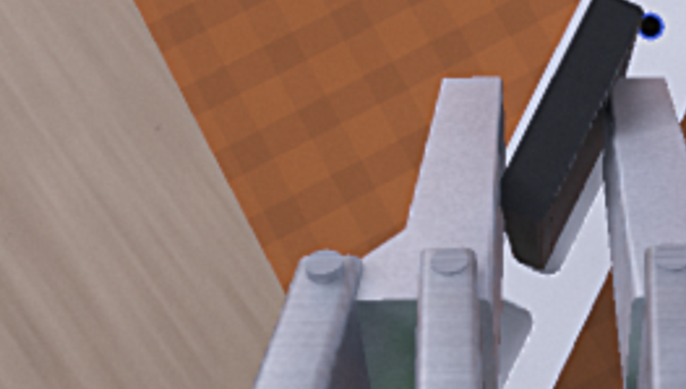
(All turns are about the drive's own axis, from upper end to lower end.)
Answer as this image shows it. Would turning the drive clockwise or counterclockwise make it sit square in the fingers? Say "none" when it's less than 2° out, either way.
Counterclockwise
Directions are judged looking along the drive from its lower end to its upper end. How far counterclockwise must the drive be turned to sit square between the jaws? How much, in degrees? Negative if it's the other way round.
-26.8
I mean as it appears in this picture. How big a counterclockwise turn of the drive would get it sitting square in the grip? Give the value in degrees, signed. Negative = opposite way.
26.8
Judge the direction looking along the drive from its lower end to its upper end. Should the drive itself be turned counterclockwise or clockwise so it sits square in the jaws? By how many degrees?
Clockwise, 26.8°
